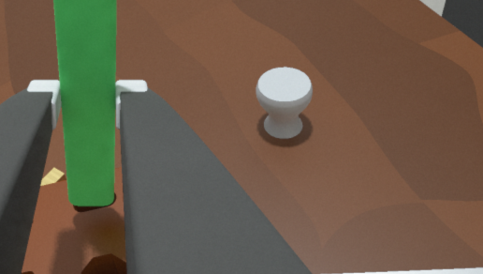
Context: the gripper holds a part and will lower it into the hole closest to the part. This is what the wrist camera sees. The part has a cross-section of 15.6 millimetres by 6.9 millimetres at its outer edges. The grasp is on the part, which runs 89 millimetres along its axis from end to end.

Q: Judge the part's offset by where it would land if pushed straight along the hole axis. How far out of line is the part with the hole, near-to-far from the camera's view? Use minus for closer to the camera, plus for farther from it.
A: -5 mm
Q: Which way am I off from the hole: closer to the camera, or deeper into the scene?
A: Closer to the camera.
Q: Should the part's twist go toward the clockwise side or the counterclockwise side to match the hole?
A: counterclockwise
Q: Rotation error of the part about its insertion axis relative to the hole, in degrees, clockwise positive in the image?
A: +7.1
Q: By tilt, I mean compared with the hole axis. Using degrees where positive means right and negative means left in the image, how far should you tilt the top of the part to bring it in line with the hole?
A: -11.3°
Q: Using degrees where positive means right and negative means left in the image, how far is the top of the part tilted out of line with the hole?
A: 11.3°
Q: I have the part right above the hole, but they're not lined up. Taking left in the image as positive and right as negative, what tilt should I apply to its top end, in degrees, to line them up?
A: 11.3°
